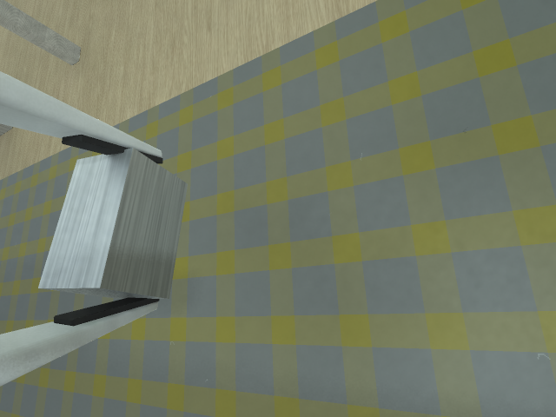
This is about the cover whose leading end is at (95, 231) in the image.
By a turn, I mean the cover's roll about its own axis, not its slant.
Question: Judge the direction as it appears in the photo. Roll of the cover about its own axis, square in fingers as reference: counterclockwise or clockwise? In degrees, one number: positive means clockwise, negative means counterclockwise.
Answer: 16.8

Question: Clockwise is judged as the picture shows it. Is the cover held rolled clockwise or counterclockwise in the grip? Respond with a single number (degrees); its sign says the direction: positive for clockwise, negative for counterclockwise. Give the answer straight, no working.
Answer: 16.8

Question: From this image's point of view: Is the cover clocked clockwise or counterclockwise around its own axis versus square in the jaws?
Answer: Clockwise
